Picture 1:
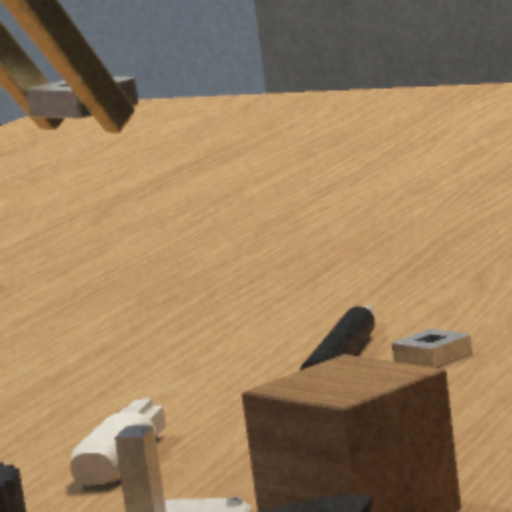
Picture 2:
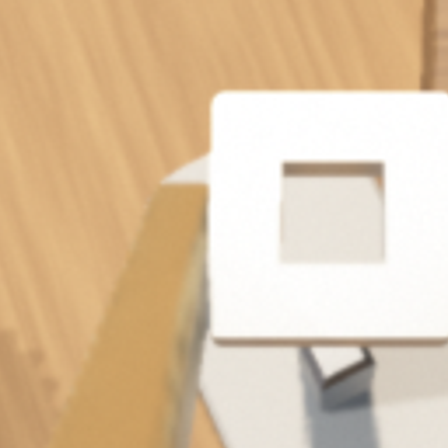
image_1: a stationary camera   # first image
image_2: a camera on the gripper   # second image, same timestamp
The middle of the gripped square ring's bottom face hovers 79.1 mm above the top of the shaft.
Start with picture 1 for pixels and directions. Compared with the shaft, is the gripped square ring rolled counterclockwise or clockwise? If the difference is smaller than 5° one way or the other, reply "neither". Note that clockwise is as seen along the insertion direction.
clockwise
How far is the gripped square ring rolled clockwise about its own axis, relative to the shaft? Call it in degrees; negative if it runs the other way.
26.3
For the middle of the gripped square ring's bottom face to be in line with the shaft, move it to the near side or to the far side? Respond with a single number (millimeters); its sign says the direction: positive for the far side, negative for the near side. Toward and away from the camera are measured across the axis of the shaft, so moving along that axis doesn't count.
-0.2
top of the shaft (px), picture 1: (133, 427)
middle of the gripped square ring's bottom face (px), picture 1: (84, 110)
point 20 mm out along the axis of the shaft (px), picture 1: (121, 349)
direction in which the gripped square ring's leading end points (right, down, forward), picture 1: [0.09, 0.96, 0.27]
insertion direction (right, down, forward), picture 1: [0.09, 0.96, 0.27]
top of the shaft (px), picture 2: (335, 347)
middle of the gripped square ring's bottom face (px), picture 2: (332, 227)
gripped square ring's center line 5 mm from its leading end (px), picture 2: (332, 216)
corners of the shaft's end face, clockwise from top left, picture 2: (306, 338), (345, 318), (363, 357), (325, 377)
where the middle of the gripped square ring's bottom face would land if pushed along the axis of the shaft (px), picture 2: (332, 348)
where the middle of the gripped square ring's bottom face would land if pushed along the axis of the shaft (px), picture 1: (132, 427)
